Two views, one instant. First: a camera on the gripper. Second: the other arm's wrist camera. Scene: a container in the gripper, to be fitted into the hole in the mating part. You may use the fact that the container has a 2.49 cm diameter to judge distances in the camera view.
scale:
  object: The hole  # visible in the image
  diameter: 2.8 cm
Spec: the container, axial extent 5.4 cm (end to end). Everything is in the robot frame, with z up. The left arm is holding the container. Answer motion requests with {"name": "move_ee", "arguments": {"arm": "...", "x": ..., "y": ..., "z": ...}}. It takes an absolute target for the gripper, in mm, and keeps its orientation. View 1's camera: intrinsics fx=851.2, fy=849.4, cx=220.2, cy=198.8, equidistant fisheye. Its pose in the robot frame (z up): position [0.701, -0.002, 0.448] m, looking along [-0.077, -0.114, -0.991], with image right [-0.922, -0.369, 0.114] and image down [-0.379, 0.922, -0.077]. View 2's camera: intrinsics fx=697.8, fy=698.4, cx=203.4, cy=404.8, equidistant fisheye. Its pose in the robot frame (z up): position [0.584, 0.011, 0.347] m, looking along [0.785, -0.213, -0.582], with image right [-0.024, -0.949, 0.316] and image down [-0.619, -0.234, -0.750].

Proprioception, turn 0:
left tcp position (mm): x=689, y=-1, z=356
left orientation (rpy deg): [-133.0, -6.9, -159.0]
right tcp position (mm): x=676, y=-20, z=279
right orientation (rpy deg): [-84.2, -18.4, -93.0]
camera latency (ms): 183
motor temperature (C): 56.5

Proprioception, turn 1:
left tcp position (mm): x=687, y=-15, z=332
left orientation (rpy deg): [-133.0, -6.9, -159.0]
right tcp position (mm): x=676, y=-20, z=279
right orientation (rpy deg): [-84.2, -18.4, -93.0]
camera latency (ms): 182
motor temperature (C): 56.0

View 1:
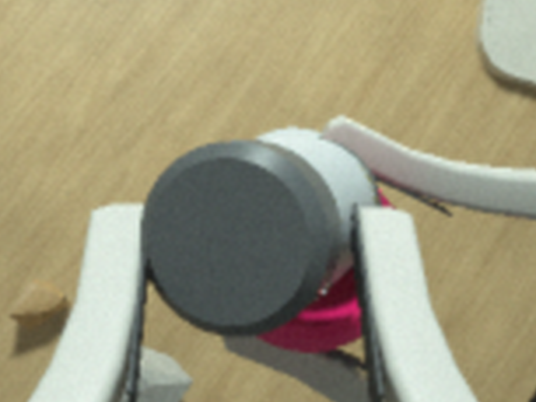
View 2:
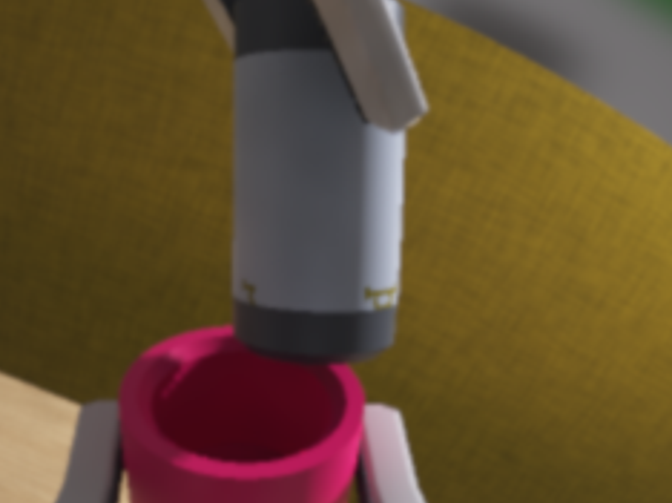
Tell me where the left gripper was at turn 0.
x=689, y=-1, z=356
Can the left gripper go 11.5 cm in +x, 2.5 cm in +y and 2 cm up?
{"name": "move_ee", "arguments": {"arm": "left", "x": 802, "y": 10, "z": 352}}
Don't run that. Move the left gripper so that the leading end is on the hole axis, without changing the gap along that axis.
{"name": "move_ee", "arguments": {"arm": "left", "x": 682, "y": -4, "z": 328}}
